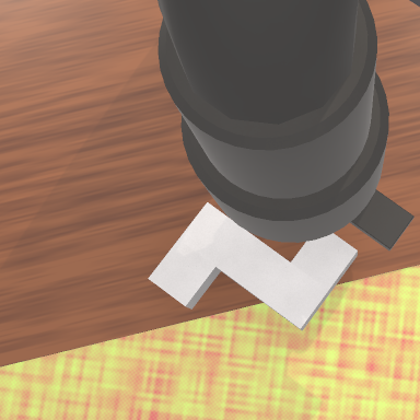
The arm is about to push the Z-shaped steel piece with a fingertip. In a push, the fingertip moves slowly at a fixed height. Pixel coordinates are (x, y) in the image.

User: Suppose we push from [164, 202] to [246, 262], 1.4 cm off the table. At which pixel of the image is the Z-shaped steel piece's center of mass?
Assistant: [255, 266]

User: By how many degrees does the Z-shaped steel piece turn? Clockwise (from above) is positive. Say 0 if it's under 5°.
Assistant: 0
